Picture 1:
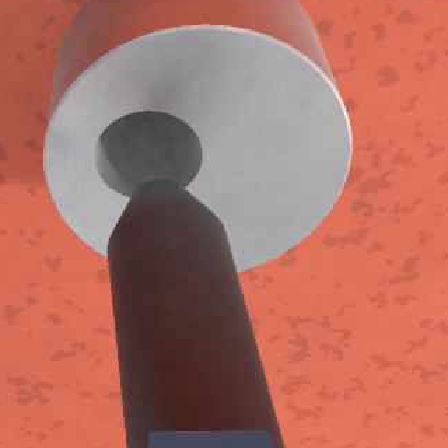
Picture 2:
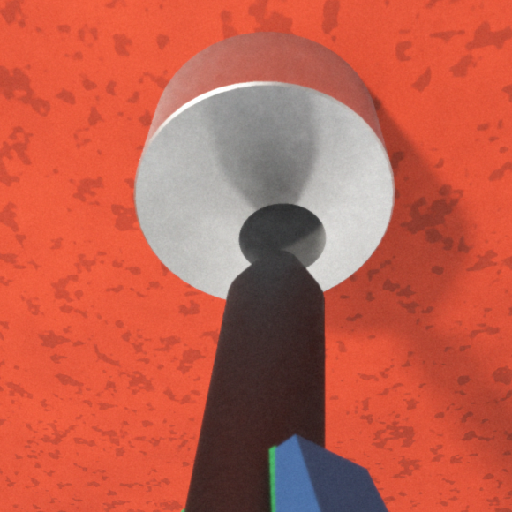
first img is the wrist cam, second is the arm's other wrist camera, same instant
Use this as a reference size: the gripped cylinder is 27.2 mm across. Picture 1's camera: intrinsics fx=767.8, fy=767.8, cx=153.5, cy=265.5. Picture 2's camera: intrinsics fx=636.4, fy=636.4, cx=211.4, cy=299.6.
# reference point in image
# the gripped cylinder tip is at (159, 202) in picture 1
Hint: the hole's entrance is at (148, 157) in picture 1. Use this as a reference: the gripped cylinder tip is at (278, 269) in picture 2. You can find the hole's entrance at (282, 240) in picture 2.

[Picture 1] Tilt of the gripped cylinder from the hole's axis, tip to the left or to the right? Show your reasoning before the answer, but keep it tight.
Tip at (159, 202)
50 mm back along its center line: (189, 363)
If it were straight, that would be at (166, 364)
The difference has a component of 22.8 px to the right
At about 5.17 px/mm, that's 22.8 / 5.17 = 4.4 mm
Its rear end leans asin(4.4 / 50) = 5° that way, so its tip points to the left
Final answer: left
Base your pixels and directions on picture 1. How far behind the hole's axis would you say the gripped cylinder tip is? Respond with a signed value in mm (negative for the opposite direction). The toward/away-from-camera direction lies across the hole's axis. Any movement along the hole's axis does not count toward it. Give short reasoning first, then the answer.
Picture 1: tip at (159, 202), hole at (148, 157)
Picture 2: tip at (278, 269), hole at (282, 240)
Let g be the gap along the axis, d the offset away from picture 1's camera, and s the offset to the right in picture 1
s ≈ 2.2 mm
In picture 1 it looks 10.7 mm out along the axis: 0.58 g + 0.82 d - 0.01 s = 10.7
In picture 2 it looks 8.7 mm out along the axis: 0.58 g - 0.59 d - 0.55 s = 8.7
Solving: g = 17.7 mm, d = 0.6 mm
Final answer: 0.6
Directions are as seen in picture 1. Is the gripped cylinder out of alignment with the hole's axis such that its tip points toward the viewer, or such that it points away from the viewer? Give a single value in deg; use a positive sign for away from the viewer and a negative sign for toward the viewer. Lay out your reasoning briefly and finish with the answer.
Tip at (159, 202)
50 mm back along its center line: (189, 363)
If it were straight, that would be at (166, 364)
The difference has a component of 1.0 px away from the viewer
At about 3.3 px/mm, that's 1.0 / 3.3 = 0.3 mm
Its rear end leans asin(0.3 / 50) = 0° that way
Final answer: 0
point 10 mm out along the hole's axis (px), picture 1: (149, 181)
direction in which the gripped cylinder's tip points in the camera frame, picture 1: [-0.11, -0.69, 0.72]
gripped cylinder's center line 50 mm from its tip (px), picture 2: (266, 389)
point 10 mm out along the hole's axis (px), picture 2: (282, 259)
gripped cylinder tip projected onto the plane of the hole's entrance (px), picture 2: (278, 235)
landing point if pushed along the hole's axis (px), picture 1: (157, 159)
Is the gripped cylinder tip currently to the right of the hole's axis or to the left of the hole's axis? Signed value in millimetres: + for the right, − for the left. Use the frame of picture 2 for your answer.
-1.2
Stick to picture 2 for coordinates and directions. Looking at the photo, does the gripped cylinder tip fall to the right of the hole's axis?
no
